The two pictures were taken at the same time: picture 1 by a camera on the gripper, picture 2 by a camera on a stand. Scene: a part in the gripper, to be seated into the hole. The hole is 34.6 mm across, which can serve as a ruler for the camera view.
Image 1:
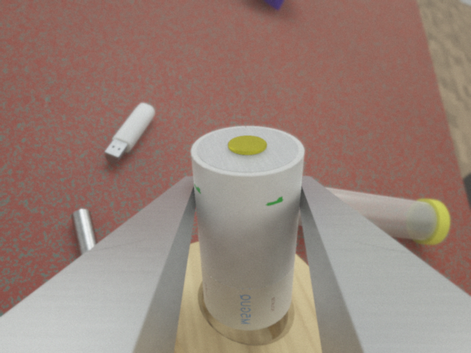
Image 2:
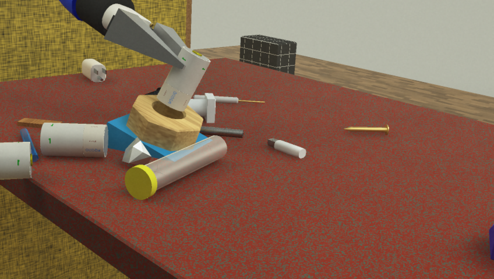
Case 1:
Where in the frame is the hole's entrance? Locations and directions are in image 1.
(246, 300)
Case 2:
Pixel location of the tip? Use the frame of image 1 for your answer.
(247, 293)
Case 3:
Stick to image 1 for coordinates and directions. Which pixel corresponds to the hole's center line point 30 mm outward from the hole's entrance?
(266, 242)
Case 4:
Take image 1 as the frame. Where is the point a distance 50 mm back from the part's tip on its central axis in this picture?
(247, 179)
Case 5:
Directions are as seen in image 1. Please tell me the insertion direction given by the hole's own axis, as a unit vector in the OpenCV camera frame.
[-0.22, 0.84, 0.49]
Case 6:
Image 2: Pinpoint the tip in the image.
(170, 103)
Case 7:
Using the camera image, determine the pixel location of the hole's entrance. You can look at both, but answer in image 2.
(169, 109)
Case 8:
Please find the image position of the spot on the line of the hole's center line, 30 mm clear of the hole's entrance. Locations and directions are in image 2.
(177, 85)
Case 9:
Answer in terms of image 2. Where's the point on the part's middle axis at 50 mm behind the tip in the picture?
(192, 63)
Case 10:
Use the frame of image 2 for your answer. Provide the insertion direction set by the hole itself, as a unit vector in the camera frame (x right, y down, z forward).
[-0.36, 0.84, 0.40]
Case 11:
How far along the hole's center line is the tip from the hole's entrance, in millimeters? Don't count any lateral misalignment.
6.2 mm
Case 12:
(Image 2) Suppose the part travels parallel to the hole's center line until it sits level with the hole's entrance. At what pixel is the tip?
(168, 108)
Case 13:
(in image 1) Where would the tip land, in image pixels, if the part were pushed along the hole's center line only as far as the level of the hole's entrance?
(243, 304)
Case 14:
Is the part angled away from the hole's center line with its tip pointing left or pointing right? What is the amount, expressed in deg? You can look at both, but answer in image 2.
Left, 8°
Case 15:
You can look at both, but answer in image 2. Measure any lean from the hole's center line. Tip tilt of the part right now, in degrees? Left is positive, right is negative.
+8°
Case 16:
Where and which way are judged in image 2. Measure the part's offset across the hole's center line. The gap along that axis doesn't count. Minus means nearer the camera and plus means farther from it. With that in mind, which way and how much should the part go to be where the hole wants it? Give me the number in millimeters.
-2.1 mm
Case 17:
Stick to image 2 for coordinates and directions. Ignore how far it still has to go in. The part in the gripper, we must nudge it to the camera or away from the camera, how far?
To the camera, 2.1 mm.
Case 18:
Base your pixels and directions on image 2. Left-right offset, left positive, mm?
0.8 mm
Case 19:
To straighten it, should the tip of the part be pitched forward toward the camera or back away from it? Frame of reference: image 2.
The tip should be pitched back away from the camera.
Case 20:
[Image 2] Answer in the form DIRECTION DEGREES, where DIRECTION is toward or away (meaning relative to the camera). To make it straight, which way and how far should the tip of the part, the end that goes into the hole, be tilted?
away 11
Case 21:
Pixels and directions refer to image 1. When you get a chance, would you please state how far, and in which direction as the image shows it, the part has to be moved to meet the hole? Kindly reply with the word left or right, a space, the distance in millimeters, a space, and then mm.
right 0.6 mm
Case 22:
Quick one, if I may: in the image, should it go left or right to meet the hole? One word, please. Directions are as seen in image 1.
right
